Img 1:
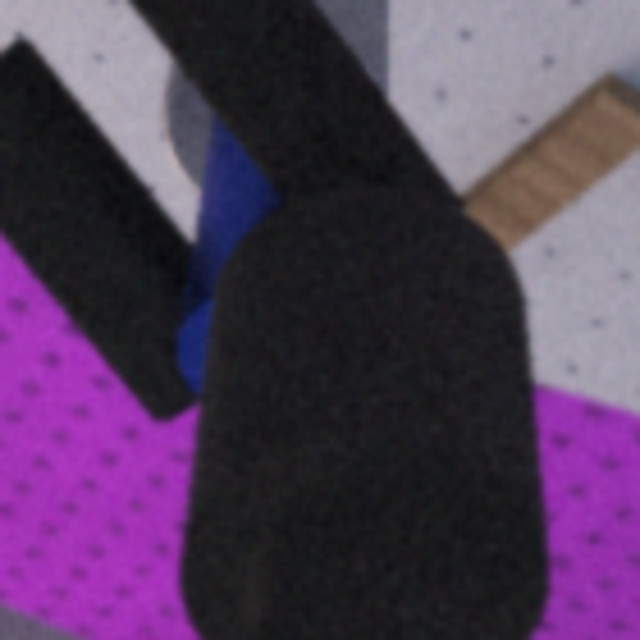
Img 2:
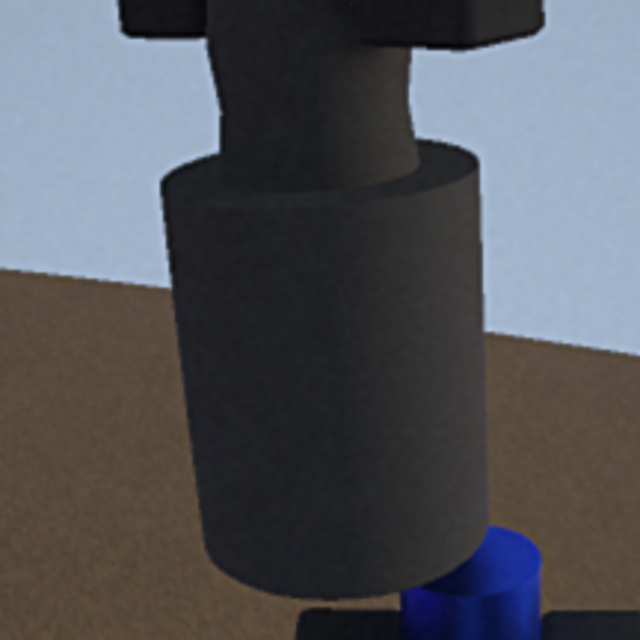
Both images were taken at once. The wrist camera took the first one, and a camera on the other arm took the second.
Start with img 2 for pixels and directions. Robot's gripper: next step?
Shift the held cover 8.1 mm to the right and 1.6 mm toward the viewer. Then push it straight on.
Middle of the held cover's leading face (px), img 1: [369, 318]
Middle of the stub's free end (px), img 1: [253, 354]
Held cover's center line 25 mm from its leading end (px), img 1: [364, 591]
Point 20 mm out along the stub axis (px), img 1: [234, 561]
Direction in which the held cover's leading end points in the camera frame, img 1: [0.06, -0.65, 0.76]
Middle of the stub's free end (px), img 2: [469, 558]
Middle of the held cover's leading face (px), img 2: [345, 527]
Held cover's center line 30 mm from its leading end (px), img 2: [312, 78]
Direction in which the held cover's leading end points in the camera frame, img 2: [0.06, 0.88, 0.47]
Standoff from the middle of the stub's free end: 1.9 mm
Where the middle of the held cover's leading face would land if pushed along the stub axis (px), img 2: [347, 552]
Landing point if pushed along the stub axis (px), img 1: [369, 300]
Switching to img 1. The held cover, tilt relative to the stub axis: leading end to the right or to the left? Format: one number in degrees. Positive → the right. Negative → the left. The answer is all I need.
0
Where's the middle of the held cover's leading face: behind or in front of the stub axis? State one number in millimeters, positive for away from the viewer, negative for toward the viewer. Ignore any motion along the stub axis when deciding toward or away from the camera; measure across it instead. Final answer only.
-4.5
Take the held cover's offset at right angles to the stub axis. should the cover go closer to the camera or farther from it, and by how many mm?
farther from the camera, 4.5 mm
